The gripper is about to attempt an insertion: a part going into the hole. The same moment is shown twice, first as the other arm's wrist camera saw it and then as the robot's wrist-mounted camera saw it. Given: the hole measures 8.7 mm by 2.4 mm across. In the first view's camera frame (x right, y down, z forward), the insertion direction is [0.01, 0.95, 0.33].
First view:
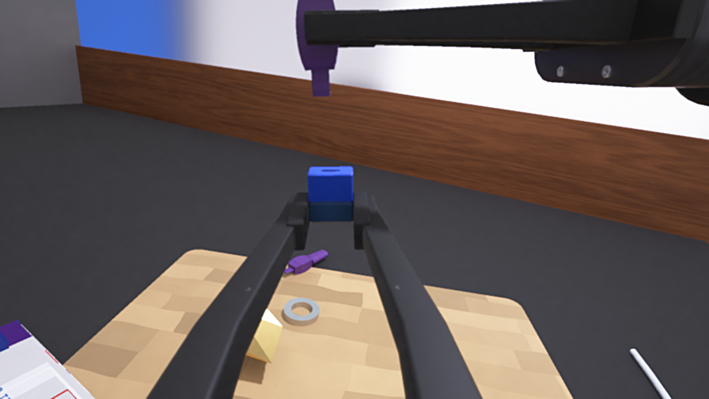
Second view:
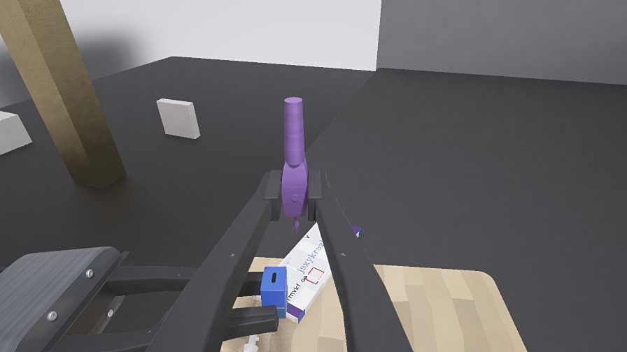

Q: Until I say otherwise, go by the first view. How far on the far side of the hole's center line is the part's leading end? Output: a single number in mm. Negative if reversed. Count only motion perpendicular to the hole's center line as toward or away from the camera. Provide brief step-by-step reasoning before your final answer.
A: The first view: tip at (321, 96), hole at (330, 170)
The second view: tip at (296, 228), hole at (273, 277)
Let g be the gap along the axis, d the offset away from the first view's camera, and s the offset to the right in the first view
s ≈ -3.2 mm
In the first view it looks 34.4 mm out along the axis: 0.97 g + 0.26 d = 34.4
In the second view it looks 14.4 mm across the axis (right is positive): 1.0 d - 0.09 s = 14.4
Solving: g = 31.7 mm, d = 14.1 mm
Answer: 14.1
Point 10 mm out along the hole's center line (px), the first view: (330, 148)
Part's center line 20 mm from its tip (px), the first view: (319, 50)
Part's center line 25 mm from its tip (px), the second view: (295, 188)
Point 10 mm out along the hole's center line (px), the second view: (273, 264)
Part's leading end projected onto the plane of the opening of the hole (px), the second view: (297, 272)
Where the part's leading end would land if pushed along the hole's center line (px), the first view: (323, 163)
